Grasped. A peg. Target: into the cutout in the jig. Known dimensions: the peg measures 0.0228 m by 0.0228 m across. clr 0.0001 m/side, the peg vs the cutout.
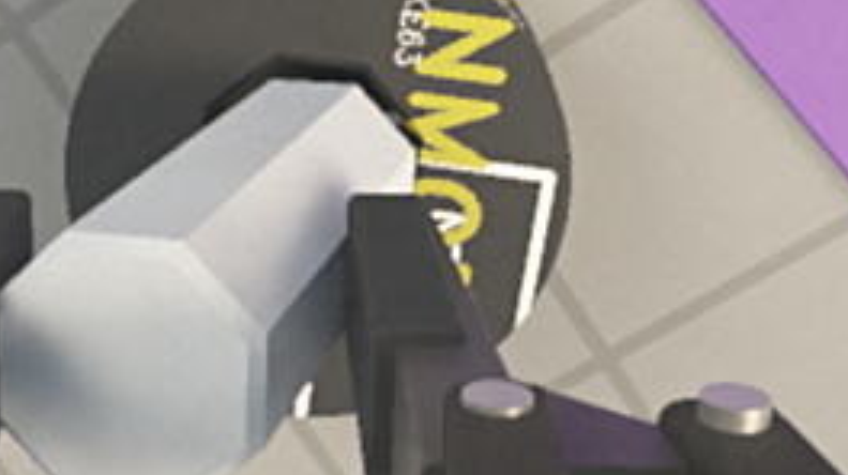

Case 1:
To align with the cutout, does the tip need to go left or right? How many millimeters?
1 mm left
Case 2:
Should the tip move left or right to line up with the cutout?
left
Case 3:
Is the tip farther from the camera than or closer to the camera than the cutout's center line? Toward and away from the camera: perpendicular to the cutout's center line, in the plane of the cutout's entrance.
farther
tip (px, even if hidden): [313, 181]
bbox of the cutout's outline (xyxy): [204, 62, 412, 263]
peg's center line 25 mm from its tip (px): [255, 241]
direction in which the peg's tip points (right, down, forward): [0.28, -0.30, 0.91]
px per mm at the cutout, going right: 8.8
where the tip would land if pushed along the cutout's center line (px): [315, 172]
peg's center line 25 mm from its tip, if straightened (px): [300, 250]
